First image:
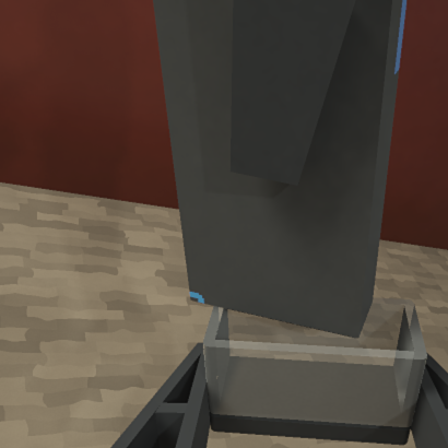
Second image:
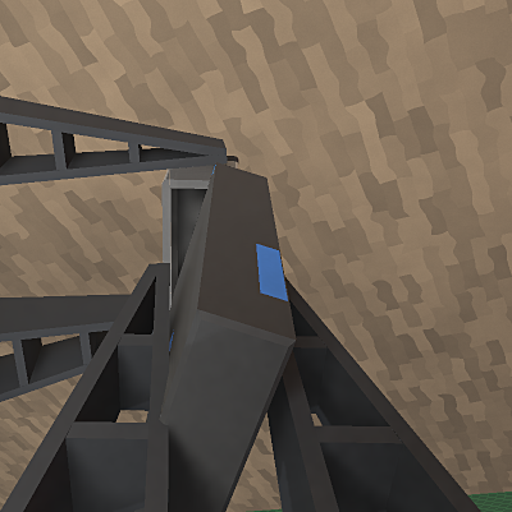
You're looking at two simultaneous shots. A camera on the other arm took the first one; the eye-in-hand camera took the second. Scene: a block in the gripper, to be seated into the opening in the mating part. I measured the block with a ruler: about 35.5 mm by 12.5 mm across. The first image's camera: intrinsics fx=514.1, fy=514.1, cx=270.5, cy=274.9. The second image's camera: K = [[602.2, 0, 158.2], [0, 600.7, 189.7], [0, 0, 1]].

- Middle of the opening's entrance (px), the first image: (314, 321)
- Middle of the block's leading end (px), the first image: (281, 303)
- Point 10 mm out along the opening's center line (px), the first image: (316, 279)
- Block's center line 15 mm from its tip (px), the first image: (280, 240)
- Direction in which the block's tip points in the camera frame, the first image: [0.02, 0.84, 0.55]
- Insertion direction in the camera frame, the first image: [0.00, 0.84, 0.55]
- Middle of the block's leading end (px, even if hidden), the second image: (218, 235)
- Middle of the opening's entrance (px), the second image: (199, 259)
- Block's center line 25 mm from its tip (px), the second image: (215, 278)
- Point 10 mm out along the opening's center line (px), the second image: (197, 276)
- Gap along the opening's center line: 0.5 mm
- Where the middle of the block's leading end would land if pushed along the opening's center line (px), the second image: (219, 234)
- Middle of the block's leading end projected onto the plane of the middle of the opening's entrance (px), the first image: (281, 305)
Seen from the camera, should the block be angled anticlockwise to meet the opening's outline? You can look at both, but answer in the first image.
Yes
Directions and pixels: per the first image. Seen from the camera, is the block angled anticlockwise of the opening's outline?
No
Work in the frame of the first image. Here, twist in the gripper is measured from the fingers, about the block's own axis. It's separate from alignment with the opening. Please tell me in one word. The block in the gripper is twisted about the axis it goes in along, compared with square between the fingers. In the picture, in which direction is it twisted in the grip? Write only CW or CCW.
CW
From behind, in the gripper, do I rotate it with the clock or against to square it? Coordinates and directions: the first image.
against
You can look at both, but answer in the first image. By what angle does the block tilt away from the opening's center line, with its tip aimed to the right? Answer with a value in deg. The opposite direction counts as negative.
1
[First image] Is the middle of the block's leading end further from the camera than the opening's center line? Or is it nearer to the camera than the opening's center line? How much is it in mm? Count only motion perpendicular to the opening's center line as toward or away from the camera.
Further, 4.8 mm
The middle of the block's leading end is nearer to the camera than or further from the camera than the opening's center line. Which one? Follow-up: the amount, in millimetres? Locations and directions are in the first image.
Further, 4.8 mm
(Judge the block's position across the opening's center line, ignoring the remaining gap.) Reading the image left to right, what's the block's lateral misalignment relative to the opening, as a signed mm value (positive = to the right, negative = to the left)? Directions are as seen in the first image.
-6.8 mm
